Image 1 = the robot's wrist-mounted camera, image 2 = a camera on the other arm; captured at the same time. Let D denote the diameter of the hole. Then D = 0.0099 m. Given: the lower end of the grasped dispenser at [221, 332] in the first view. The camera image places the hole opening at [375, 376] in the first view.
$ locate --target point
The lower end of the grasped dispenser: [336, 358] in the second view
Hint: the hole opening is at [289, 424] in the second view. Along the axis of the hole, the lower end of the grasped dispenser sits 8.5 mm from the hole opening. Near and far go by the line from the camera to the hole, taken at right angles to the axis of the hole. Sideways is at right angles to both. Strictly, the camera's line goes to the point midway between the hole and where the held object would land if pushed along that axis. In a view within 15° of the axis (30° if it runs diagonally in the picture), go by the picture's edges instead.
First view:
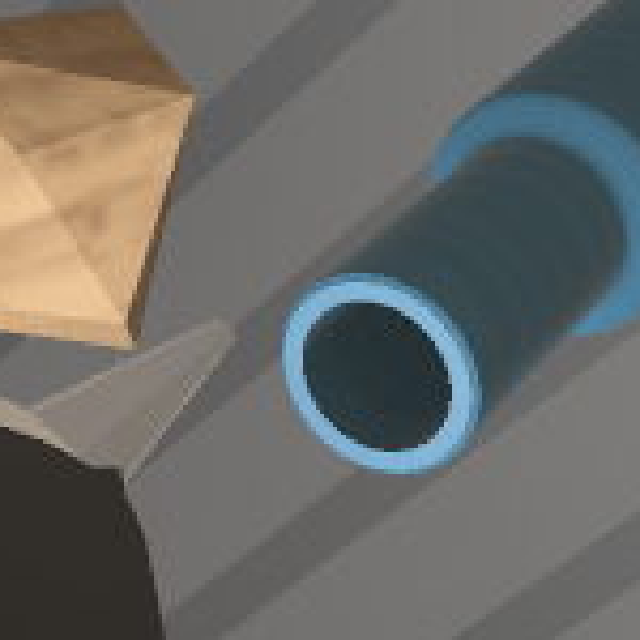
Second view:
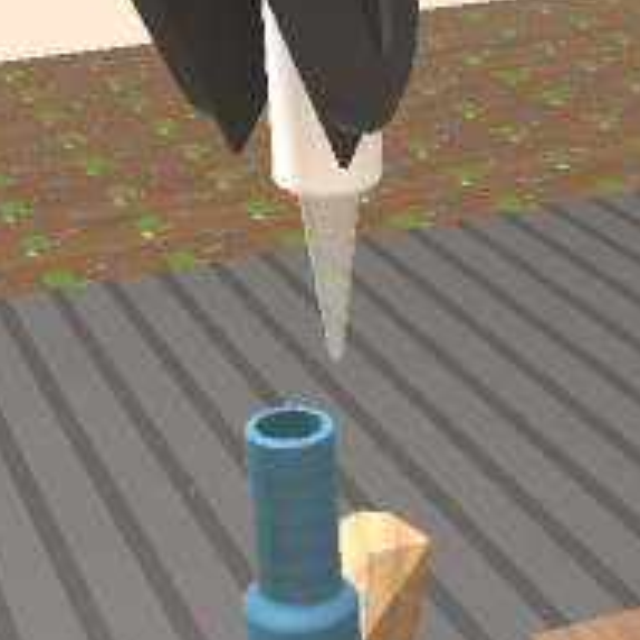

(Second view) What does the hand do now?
Shift the grasped dispenser 7 mm left and 3 mm to the near side. Then slide it straight in.

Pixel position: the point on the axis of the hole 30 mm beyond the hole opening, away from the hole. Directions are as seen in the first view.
[139, 596]

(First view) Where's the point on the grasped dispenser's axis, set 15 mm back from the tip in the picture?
[96, 433]

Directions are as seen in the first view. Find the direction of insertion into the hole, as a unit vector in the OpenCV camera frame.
[0.56, -0.23, 0.79]

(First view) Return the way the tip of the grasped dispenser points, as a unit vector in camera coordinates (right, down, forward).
[0.56, -0.23, 0.79]

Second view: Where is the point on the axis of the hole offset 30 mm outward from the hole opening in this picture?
[276, 220]

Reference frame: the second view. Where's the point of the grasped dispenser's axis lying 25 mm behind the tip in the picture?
[328, 184]

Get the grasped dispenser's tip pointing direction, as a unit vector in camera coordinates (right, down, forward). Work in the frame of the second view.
[0.03, 0.85, 0.53]

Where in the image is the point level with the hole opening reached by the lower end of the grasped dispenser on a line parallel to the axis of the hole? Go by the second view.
[338, 412]

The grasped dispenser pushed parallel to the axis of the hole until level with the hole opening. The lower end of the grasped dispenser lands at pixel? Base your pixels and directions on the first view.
[283, 282]

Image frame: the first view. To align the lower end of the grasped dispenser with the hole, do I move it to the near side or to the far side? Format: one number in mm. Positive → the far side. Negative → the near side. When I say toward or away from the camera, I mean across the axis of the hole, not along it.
-1
